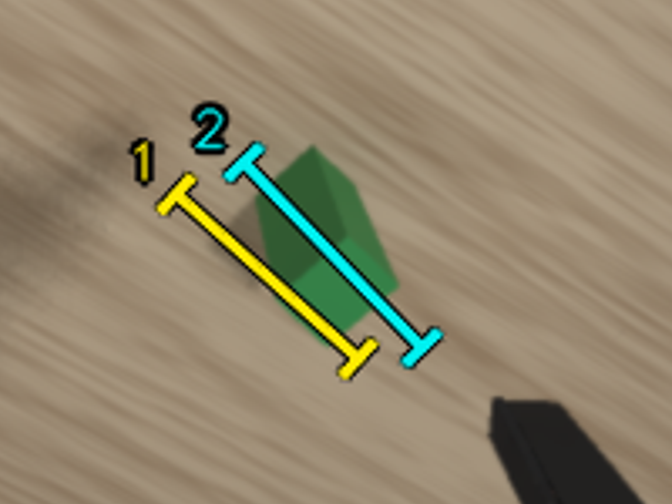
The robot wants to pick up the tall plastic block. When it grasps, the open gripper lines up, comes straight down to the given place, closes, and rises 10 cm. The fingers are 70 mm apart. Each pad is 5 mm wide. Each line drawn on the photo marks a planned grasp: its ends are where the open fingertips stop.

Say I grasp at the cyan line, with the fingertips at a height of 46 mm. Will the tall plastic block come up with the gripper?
Yes.
